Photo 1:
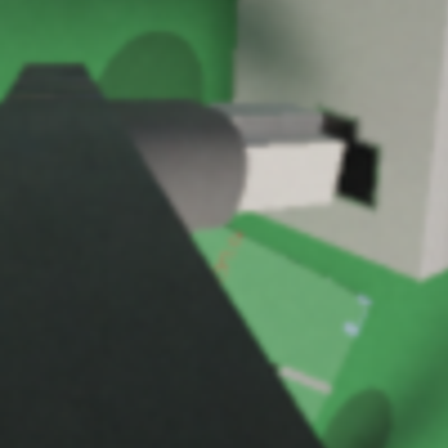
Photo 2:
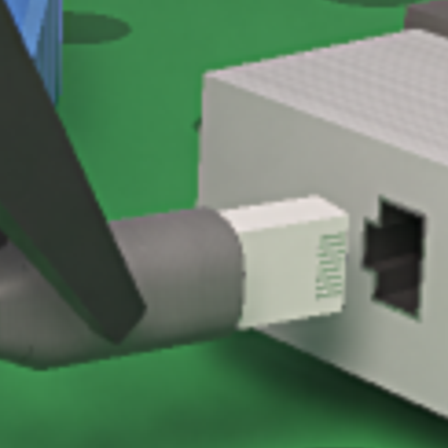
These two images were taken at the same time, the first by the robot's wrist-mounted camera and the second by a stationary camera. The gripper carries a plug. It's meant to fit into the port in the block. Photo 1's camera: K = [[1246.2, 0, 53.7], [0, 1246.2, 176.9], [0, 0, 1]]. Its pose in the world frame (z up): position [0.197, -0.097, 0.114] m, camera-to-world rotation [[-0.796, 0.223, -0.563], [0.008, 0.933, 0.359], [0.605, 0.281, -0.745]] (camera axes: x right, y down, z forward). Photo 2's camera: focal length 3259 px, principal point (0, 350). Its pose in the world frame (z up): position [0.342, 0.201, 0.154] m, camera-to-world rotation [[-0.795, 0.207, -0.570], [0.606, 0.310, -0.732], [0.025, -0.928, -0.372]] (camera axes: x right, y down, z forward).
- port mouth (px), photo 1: (334, 163)
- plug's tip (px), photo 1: (297, 156)
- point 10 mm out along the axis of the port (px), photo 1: (273, 183)
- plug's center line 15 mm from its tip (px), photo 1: (198, 163)
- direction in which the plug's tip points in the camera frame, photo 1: [0.79, -0.05, 0.61]
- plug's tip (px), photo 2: (331, 253)
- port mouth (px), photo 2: (399, 258)
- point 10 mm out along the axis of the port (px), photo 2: (335, 275)
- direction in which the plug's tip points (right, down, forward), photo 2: [0.89, -0.15, 0.43]
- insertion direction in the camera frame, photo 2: [0.79, -0.21, 0.57]
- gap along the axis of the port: 7.9 mm
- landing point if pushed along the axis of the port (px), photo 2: (382, 239)
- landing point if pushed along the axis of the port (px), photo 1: (345, 141)
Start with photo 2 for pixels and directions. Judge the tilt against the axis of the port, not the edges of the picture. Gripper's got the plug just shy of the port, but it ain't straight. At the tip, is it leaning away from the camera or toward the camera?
Toward
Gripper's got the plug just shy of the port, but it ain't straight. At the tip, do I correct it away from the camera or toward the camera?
Away
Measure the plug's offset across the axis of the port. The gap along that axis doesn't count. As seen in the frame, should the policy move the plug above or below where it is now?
Below
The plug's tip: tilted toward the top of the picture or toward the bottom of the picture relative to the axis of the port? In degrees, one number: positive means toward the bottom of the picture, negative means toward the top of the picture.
+4
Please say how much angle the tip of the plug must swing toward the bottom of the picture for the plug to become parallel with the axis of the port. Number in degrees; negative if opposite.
-4
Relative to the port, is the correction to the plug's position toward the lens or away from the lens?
Toward the lens
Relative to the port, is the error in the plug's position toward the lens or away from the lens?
Away from the lens
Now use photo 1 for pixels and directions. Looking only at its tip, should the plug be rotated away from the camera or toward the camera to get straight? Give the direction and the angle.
Toward the camera, 5°
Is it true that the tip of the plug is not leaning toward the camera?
Yes
